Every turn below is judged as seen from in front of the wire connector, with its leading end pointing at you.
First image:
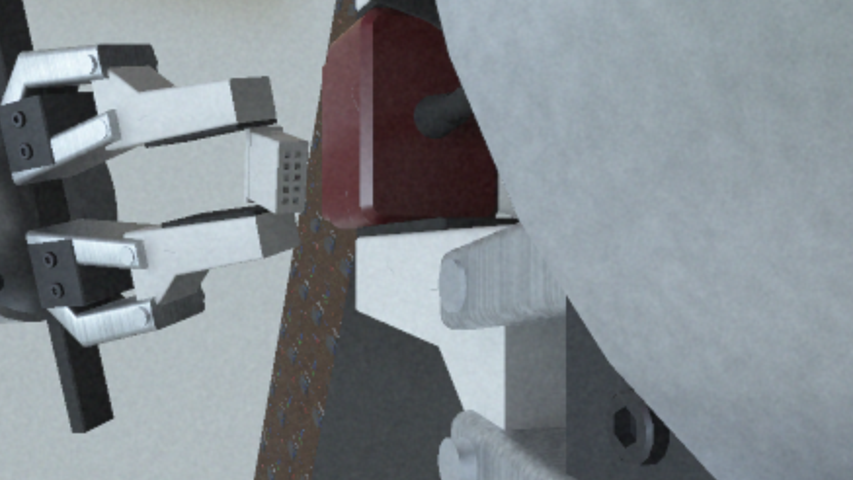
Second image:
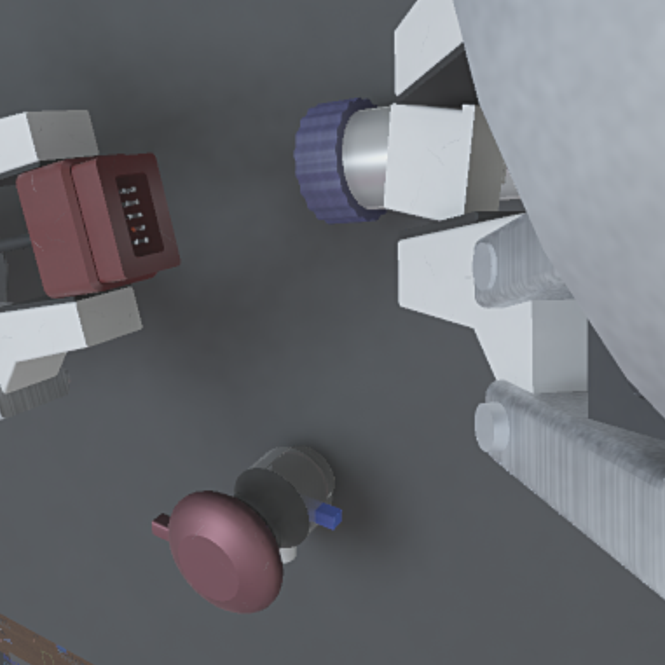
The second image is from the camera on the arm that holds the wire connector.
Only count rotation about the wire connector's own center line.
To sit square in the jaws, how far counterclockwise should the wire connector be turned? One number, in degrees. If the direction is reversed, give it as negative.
8
